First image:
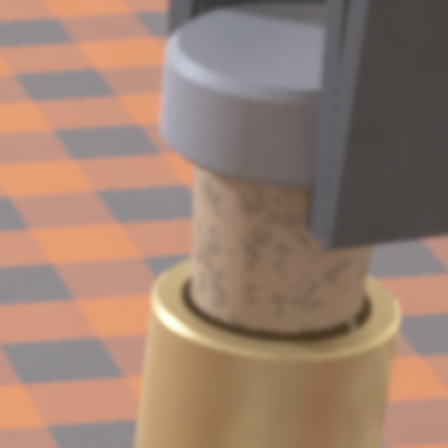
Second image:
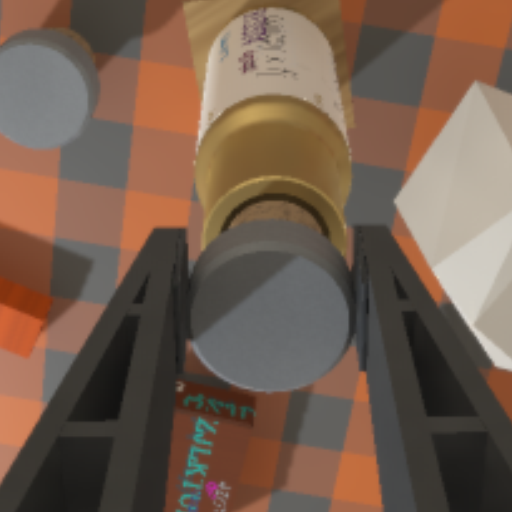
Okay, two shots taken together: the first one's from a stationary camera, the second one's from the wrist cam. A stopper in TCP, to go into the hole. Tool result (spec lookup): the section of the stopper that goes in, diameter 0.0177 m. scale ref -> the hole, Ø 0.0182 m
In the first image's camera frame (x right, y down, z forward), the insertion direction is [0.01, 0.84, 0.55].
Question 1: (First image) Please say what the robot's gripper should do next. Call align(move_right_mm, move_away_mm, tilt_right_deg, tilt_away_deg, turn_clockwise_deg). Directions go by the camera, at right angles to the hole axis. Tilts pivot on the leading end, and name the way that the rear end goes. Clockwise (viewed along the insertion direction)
align(0.0, 0.0, 2, -1, 0)
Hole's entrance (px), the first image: x=276, y=300
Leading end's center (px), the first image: x=276, y=296
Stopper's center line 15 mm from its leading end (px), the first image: x=291, y=149
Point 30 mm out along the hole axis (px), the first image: x=315, y=4
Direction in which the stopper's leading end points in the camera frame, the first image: [0.03, 0.85, 0.52]
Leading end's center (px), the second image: x=274, y=246
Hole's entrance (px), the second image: x=274, y=245
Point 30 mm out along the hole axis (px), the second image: x=276, y=334
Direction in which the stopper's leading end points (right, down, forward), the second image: [0.04, -0.50, 0.87]
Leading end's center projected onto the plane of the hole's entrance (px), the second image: x=274, y=245
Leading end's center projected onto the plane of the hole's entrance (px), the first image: x=276, y=300
